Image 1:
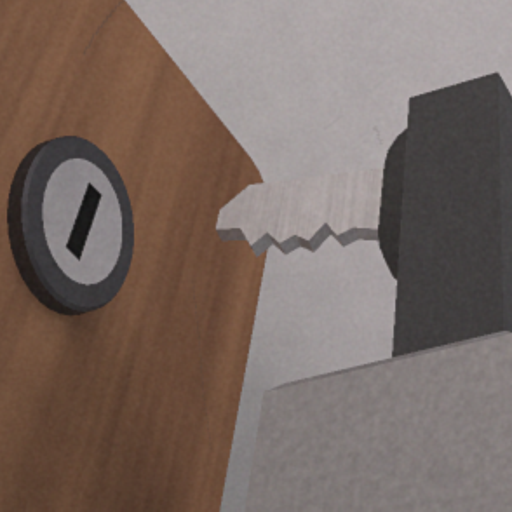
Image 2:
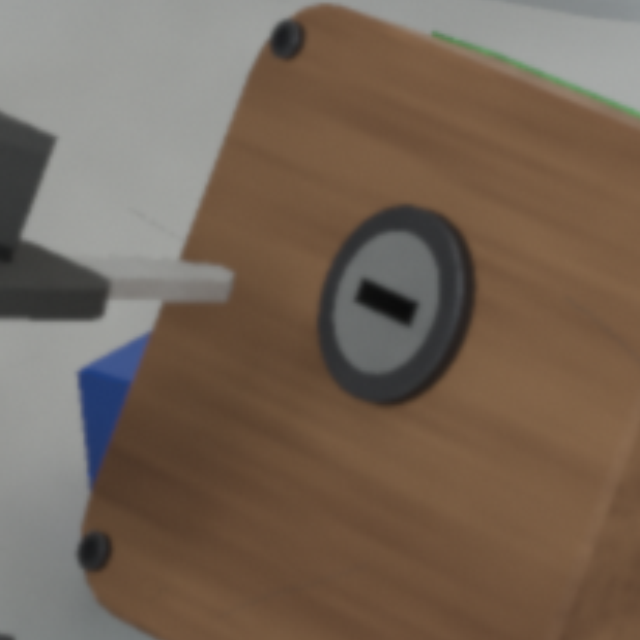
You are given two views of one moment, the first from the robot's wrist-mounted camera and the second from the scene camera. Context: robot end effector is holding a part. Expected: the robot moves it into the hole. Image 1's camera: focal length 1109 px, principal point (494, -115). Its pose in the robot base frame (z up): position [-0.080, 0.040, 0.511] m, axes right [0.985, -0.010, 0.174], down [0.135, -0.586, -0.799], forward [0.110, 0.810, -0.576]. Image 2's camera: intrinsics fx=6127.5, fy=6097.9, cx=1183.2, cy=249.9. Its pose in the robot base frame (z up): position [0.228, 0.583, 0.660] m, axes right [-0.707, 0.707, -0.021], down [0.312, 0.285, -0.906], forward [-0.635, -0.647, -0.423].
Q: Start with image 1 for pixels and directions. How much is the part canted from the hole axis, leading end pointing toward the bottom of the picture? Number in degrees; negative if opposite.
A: -8
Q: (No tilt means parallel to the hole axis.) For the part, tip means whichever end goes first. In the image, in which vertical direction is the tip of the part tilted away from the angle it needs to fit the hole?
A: Up
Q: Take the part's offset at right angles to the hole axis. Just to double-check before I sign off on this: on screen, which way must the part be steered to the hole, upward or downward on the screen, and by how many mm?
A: Upward, 4.8 mm
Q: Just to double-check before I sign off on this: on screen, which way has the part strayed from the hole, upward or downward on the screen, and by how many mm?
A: Downward, 4.8 mm
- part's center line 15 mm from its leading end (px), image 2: (103, 276)
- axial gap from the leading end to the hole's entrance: 17.9 mm
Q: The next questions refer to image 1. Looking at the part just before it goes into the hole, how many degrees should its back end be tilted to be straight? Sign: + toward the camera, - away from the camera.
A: +8°
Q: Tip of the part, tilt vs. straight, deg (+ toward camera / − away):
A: 8°
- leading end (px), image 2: (224, 279)
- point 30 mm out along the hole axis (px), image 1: (307, 156)
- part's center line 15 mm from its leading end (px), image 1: (347, 209)
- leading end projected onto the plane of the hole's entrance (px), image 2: (352, 316)
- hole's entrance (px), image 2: (386, 302)
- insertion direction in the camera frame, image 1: [-0.93, 0.31, 0.21]
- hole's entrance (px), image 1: (84, 220)
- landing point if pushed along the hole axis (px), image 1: (87, 262)
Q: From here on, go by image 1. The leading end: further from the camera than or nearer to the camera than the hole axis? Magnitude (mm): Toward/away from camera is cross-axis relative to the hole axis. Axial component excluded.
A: 0.8 mm nearer
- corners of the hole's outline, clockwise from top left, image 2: (362, 276), (420, 302), (410, 328), (352, 301)
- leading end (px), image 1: (220, 225)
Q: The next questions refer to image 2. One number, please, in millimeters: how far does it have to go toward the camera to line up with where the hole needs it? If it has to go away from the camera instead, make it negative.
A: +4.3 mm
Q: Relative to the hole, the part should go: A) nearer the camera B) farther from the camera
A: A
